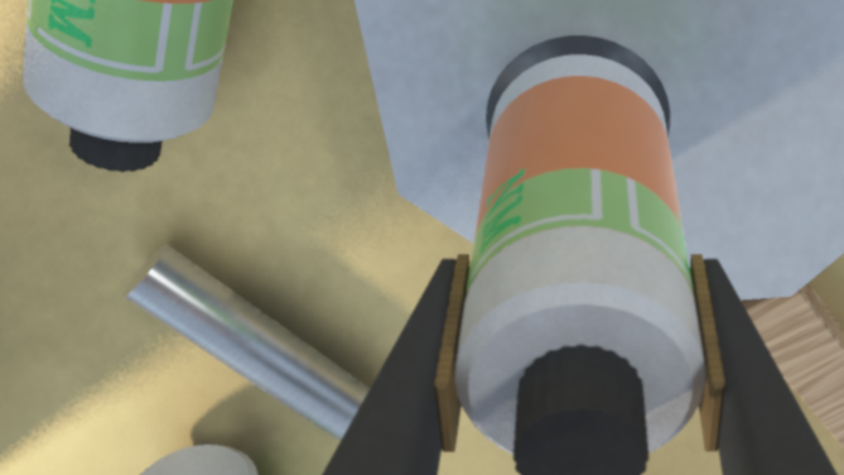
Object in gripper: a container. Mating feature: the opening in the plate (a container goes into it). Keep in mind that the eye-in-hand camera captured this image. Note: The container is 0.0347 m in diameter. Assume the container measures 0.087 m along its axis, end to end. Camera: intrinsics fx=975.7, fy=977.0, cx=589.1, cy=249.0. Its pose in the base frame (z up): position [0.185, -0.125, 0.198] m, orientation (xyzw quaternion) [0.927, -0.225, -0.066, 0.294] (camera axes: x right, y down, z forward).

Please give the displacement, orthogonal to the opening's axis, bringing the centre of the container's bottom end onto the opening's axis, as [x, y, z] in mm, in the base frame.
[0.4, 0.9, 0.0]
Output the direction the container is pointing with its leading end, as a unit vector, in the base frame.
[0.00, 0.00, -1.00]
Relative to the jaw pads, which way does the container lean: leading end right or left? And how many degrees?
0°
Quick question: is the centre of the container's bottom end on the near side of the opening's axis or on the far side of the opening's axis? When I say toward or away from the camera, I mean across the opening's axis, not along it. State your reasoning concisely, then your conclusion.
Leading end at (578,131), opening at (578,122)
Gap along the axis ≈ 2.0 mm
Pushed straight in, it lands at (578,126)
Its miss has a component of 4.2 px to the far side
Scale that way ≈ 4.43 px/mm
Offset = 4.2 / 4.43 = 0.9 mm
Final answer: far side
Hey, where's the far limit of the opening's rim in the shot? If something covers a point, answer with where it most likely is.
(578,200)
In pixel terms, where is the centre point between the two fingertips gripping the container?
(580,285)
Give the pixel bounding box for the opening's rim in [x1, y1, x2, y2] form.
[486, 35, 670, 200]
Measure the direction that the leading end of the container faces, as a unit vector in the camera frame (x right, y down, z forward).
[-0.01, -0.57, 0.82]
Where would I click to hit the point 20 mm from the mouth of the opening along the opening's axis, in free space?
(578,173)
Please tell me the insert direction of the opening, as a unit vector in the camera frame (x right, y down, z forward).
[-0.01, -0.57, 0.82]
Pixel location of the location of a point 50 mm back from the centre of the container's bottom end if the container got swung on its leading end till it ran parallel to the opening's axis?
(578,282)
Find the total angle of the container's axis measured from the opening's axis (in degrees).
0°
